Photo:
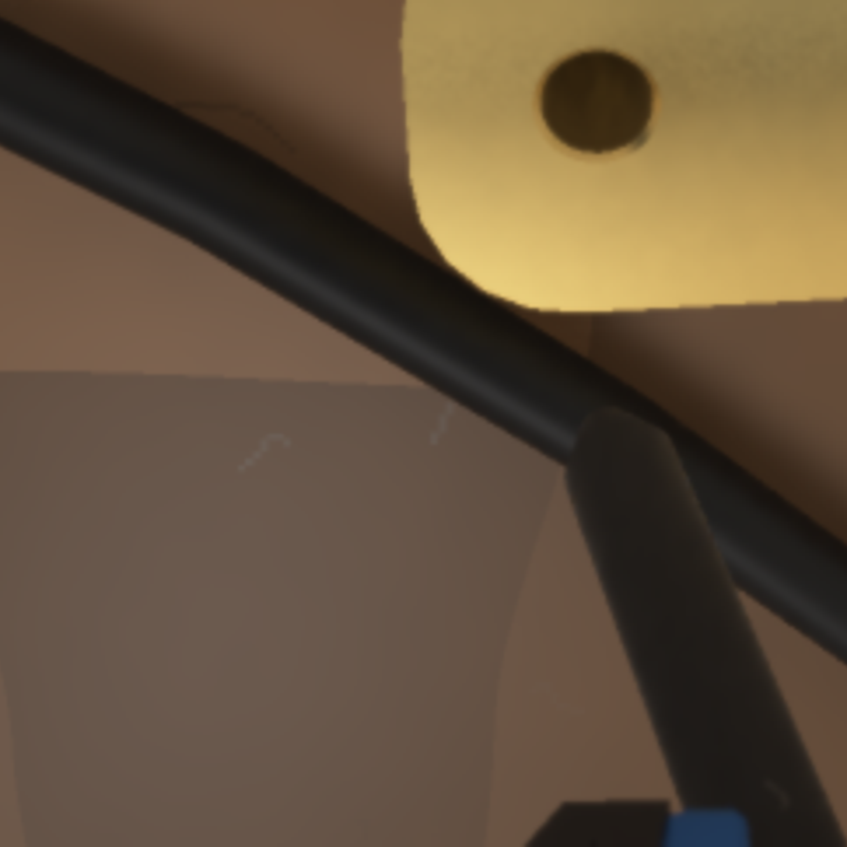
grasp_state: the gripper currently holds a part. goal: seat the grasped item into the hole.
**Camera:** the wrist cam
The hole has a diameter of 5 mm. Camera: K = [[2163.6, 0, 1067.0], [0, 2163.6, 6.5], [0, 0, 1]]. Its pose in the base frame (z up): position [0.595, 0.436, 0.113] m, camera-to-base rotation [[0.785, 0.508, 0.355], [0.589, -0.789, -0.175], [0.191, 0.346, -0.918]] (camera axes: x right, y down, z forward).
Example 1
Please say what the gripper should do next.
Tilt the part's rear end 14 deg left and 6 deg to the near side, pivoting on its leading end. Shift the part 0.0005 m left and 0.0081 m to the near side. Then guide it straight in.
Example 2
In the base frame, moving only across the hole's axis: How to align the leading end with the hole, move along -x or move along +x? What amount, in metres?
-x, 0.0047 m
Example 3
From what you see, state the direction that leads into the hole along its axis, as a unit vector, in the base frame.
[0.00, 0.00, -1.00]
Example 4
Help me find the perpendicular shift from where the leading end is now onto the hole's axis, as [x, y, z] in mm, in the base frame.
[-4.7, 6.6, 0.0]
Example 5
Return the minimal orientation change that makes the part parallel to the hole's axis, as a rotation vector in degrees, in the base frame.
[2, -15, 0]
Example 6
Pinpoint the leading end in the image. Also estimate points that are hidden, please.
(604, 428)
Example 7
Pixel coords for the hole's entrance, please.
(597, 105)
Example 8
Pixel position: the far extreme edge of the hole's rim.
(596, 156)
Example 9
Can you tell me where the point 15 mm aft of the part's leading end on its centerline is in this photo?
(706, 682)
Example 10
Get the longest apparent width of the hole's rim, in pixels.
113 px
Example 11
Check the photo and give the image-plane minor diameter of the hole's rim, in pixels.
102 px
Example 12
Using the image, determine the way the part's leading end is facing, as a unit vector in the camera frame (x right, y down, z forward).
[-0.41, -0.43, 0.80]
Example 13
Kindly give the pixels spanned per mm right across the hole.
22.7
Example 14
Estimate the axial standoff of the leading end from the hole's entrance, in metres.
0.0142 m
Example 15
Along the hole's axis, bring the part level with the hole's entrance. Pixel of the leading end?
(606, 266)
